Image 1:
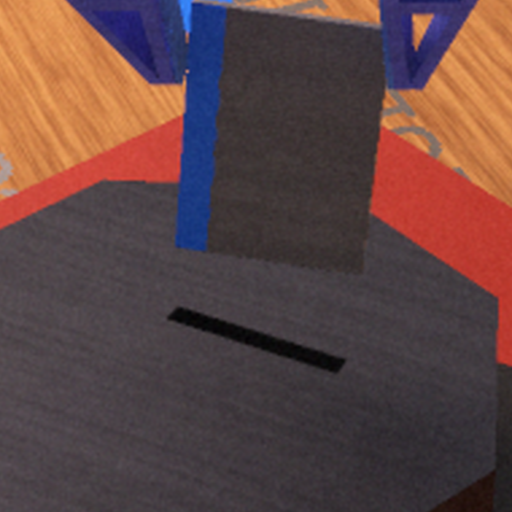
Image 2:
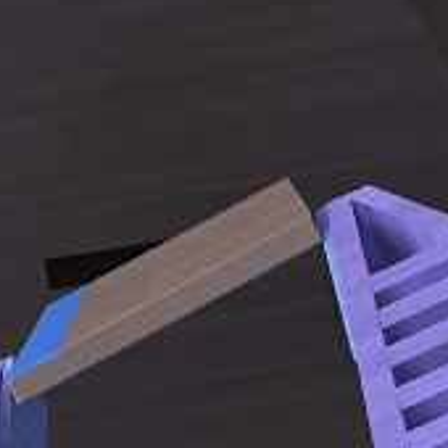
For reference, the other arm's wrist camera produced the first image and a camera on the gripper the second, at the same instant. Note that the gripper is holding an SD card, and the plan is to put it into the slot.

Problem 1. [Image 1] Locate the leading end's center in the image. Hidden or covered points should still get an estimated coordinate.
[269, 258]

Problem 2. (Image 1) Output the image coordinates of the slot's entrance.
[255, 339]

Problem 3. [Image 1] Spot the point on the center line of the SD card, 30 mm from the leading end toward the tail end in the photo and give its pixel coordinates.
[290, 30]

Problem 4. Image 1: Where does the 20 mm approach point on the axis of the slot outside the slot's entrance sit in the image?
[251, 212]

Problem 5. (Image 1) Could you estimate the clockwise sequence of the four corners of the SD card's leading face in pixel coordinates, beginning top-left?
[178, 241], [363, 269], [361, 276], [174, 247]

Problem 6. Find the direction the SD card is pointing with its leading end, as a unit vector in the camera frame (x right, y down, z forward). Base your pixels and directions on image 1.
[-0.10, 0.83, 0.55]

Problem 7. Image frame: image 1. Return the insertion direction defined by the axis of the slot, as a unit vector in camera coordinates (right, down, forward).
[0.01, 0.70, 0.71]

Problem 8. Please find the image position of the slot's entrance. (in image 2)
[176, 253]

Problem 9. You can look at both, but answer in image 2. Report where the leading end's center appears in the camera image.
[172, 252]

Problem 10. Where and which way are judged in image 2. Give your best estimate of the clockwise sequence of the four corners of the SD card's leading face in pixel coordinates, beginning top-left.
[47, 305], [286, 176], [298, 198], [58, 327]

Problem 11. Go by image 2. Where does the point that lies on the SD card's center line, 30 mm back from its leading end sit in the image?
[166, 305]

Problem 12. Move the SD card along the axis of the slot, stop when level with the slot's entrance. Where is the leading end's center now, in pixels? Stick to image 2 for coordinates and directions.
[170, 213]

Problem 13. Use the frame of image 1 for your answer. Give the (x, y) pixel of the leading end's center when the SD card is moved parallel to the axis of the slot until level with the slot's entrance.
[271, 322]

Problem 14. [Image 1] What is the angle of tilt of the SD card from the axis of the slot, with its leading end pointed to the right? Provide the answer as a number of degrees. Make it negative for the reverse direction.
-6

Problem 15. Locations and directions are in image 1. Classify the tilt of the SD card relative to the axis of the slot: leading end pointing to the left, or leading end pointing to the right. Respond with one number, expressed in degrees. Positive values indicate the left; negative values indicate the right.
6

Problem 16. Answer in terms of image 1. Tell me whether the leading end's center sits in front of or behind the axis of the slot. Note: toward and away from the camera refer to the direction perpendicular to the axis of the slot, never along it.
Behind

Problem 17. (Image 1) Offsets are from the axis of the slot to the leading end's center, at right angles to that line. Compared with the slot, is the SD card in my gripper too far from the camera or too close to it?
It's too far from the camera.

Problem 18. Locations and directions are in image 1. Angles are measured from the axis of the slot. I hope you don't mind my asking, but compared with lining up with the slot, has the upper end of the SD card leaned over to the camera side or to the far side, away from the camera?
Far side

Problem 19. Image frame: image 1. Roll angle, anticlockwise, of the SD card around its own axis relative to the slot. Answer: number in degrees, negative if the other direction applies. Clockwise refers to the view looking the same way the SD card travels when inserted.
18

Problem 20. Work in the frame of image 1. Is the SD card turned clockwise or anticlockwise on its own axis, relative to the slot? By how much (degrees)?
Anticlockwise, 18 degrees

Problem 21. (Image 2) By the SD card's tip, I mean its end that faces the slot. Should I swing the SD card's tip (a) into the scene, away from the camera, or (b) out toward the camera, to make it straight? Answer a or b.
b

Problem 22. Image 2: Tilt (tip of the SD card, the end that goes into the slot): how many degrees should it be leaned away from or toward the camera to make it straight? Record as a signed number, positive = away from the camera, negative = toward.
-13°

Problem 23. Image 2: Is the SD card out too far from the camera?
No

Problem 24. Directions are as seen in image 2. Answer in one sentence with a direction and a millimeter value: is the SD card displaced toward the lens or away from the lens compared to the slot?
It is displaced 4 mm toward the lens.
